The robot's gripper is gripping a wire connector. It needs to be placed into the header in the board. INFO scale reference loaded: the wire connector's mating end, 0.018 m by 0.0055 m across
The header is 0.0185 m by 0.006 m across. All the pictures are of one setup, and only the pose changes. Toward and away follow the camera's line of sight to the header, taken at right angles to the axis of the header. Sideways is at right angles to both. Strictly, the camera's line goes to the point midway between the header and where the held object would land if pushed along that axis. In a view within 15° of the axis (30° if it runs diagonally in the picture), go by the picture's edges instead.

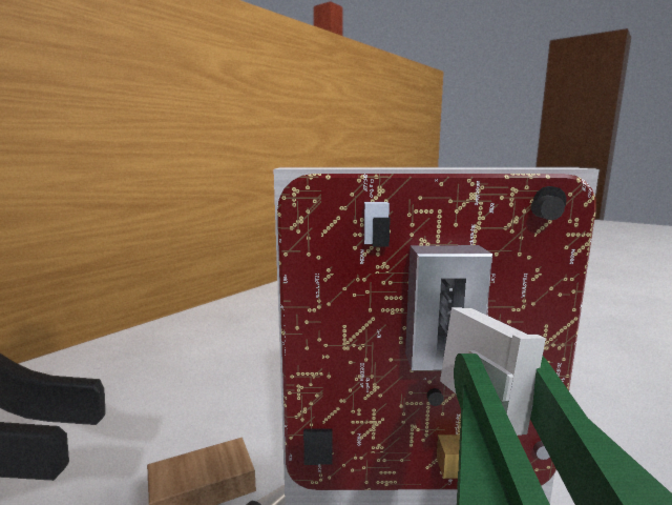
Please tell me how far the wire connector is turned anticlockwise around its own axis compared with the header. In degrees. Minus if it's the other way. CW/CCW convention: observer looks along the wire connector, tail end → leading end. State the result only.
-7.4
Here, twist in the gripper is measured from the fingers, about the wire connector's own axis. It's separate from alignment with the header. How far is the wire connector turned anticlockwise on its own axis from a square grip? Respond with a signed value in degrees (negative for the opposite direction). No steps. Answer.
-6.8
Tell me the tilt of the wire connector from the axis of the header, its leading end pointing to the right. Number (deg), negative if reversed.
-19.0
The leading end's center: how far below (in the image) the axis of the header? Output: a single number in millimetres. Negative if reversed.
6.0
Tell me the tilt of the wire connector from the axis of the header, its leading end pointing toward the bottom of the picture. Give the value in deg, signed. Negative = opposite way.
2.9
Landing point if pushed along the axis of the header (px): (450, 337)
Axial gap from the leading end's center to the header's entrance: 3.4 mm

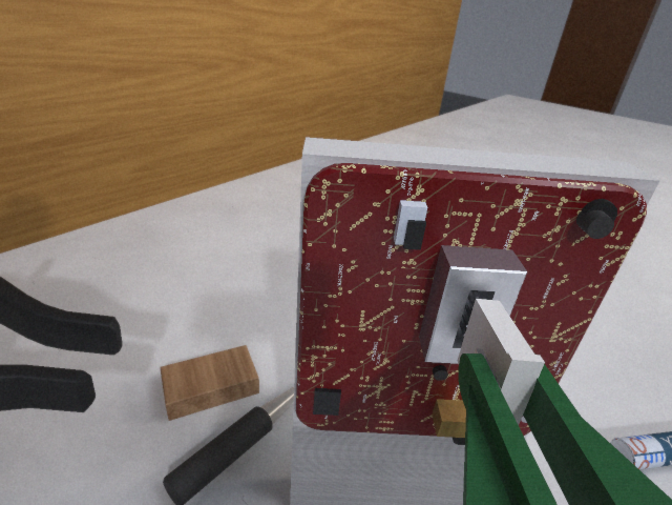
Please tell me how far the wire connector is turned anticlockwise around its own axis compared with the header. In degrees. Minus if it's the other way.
-1.7
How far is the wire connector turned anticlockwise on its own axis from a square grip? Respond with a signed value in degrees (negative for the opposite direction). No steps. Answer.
-6.1
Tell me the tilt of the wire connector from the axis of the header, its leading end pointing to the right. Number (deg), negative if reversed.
-2.8
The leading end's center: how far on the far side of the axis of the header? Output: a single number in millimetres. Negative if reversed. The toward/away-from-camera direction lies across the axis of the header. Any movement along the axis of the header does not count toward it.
0.1
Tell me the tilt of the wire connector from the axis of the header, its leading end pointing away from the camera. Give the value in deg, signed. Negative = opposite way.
5.2
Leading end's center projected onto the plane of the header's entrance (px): (473, 321)
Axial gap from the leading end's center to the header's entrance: 3.5 mm

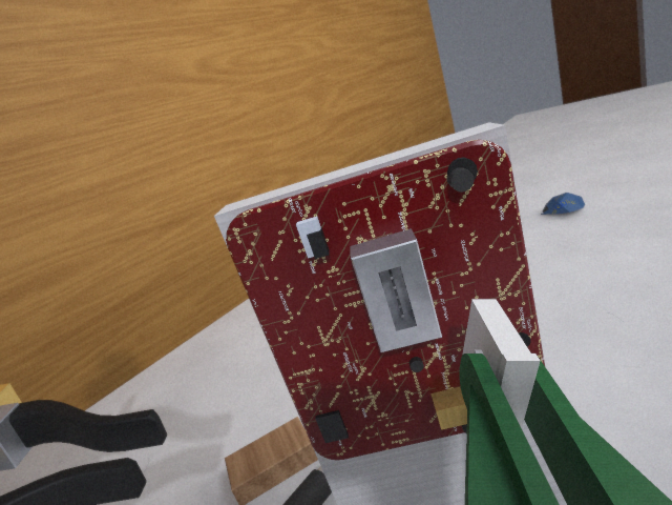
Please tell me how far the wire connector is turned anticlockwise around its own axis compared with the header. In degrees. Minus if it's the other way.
-17.6
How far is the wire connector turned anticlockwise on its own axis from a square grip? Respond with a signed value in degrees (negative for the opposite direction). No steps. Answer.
0.0
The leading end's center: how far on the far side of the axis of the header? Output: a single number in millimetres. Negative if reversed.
7.9
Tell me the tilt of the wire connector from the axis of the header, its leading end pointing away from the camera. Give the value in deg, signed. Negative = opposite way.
-5.7
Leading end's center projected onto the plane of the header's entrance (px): (461, 303)
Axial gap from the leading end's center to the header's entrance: 14.2 mm

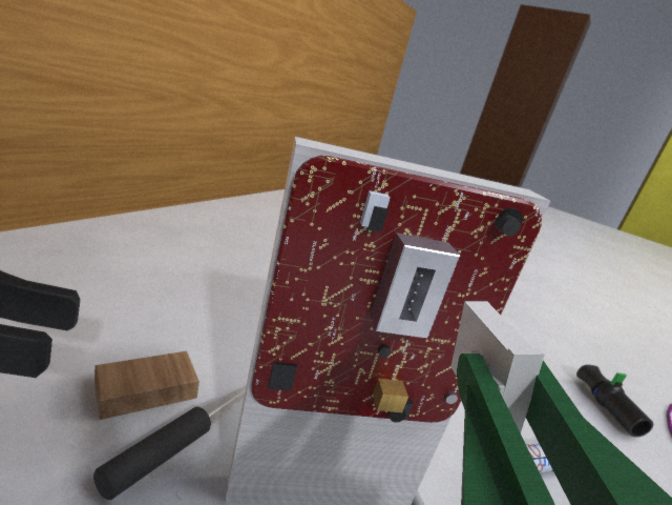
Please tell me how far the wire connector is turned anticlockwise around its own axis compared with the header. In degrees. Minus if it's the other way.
8.9
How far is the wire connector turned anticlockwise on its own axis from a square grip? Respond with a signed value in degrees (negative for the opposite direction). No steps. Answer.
-4.3
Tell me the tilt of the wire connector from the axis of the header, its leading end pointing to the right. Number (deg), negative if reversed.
-2.3
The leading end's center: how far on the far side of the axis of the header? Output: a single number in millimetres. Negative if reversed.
-2.9
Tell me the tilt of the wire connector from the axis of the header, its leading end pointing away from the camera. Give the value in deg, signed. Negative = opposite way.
2.2
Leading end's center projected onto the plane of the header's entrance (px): (429, 278)
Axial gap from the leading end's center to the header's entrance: 28.3 mm
